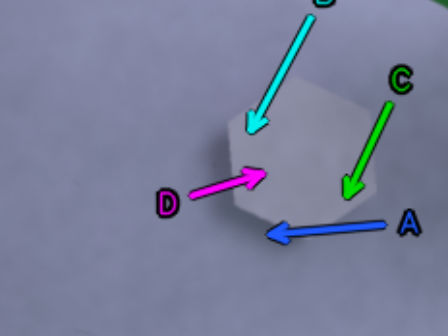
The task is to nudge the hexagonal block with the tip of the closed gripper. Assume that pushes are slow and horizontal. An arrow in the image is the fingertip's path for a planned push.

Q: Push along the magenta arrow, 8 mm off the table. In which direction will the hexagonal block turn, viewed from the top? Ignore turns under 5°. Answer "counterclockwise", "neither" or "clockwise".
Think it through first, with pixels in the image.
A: The push goes from (192, 195) to (261, 174).
In the image, it goes mostly right.
The center of mass is at (301, 159).
The push's line passes through the center of mass.
Pushing right, through the center of mass, slides it with almost no turn.
Answer: neither
